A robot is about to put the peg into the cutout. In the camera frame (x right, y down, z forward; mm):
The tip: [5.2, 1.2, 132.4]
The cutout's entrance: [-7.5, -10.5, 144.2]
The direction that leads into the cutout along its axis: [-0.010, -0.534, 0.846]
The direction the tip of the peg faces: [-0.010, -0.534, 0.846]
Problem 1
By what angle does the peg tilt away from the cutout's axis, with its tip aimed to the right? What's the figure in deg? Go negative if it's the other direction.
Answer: 0

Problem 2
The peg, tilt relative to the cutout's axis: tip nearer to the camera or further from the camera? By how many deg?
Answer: 0 degrees

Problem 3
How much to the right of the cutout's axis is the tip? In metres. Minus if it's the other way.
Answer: 0.0125
